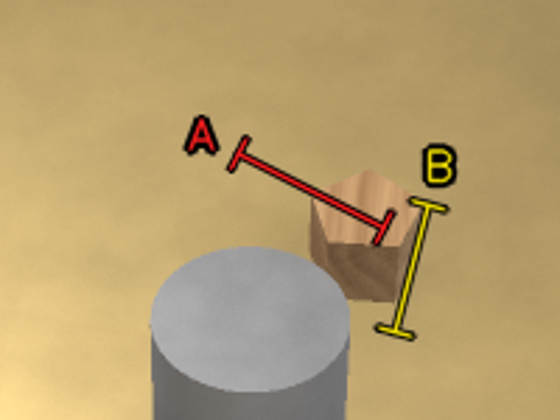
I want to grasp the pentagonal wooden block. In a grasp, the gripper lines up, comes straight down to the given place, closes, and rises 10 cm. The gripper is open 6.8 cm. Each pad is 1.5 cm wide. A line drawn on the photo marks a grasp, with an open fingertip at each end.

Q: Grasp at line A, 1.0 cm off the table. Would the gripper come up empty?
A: Yes.
